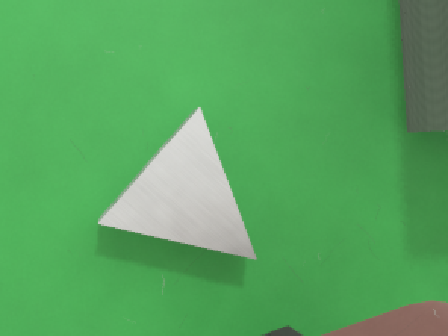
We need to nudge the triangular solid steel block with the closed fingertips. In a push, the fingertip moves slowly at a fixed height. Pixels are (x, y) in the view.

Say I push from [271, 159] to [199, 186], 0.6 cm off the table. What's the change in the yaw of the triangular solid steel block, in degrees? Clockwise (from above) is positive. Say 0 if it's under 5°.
0
